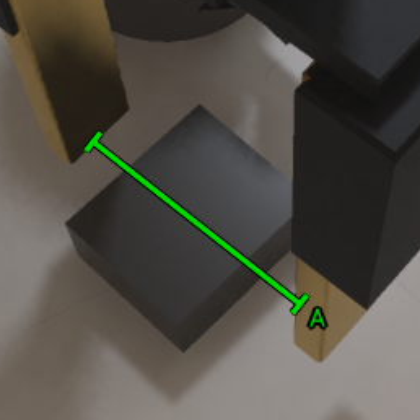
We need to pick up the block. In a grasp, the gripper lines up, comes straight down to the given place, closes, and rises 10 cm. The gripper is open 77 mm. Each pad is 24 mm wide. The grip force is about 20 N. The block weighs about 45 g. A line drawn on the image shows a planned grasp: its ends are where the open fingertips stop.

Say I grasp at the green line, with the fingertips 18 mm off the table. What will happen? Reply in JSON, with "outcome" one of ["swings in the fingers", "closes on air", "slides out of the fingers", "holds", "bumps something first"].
{"outcome": "holds"}
